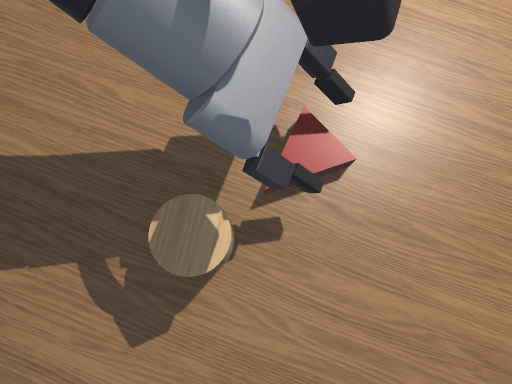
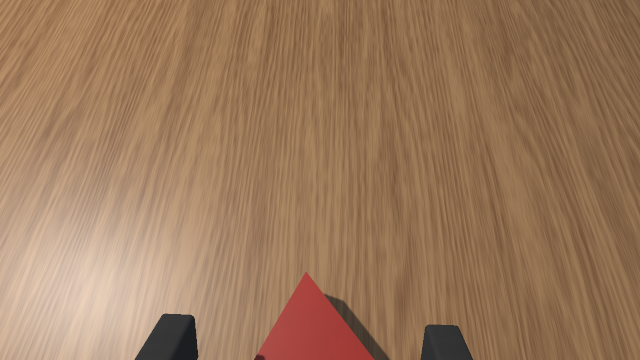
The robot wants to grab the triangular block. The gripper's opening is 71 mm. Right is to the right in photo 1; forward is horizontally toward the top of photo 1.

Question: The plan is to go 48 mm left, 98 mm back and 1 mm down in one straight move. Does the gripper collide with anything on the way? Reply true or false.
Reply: false
